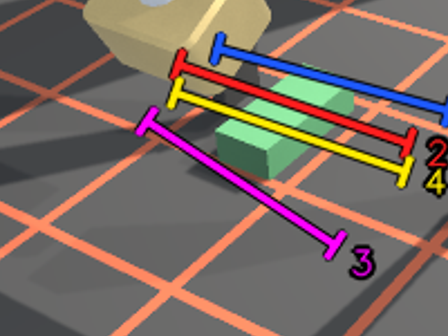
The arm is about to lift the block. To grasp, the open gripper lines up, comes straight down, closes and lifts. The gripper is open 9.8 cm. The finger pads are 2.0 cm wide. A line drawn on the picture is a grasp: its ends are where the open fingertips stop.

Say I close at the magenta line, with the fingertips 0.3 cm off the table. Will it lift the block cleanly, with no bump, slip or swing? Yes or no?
No
